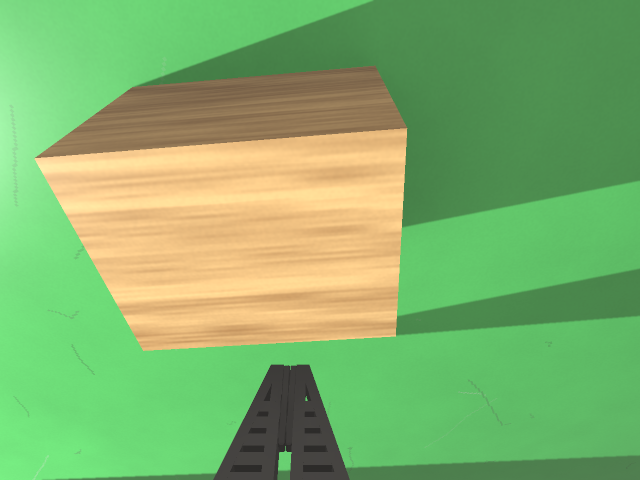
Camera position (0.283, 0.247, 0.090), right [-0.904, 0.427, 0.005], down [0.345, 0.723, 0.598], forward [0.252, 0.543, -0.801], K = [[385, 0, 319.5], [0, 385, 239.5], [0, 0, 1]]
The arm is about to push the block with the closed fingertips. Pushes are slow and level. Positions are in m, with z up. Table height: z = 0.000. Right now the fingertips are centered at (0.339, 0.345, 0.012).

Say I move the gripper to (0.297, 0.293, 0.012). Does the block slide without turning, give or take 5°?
No.

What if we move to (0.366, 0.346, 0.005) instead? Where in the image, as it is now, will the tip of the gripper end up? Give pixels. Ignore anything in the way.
(228, 374)
